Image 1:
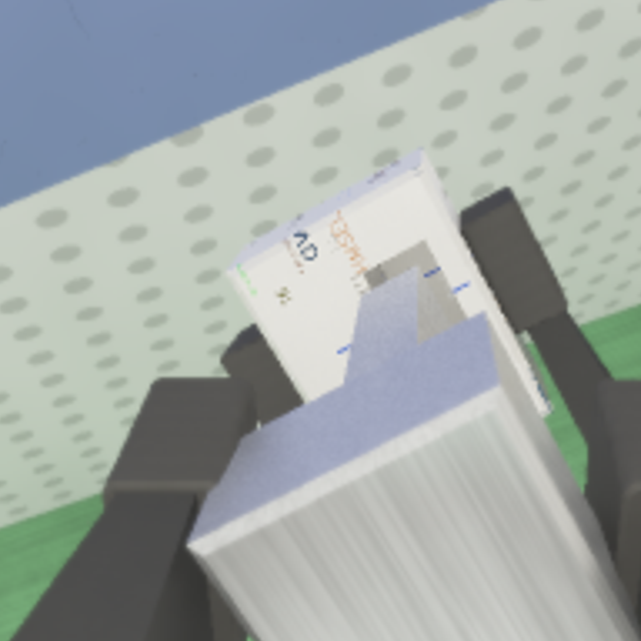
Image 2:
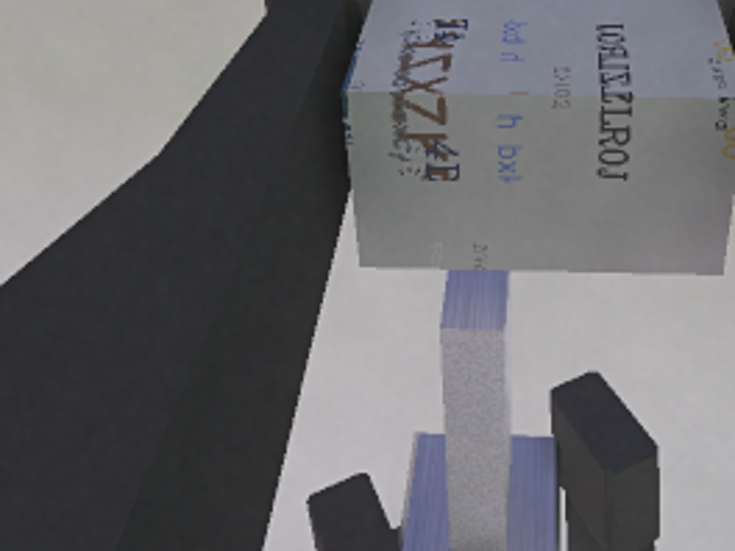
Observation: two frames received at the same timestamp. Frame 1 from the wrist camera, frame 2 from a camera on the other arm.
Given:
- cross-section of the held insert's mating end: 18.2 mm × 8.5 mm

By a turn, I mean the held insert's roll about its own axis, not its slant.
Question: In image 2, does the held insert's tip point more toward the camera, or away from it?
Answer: Toward
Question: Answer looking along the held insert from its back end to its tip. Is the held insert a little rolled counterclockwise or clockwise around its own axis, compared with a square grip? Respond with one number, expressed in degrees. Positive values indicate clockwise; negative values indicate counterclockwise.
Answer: -29
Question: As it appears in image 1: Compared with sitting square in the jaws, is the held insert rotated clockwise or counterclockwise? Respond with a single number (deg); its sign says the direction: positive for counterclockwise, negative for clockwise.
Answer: +29
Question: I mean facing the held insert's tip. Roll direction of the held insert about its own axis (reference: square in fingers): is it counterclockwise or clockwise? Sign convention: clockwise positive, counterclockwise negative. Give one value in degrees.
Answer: +29
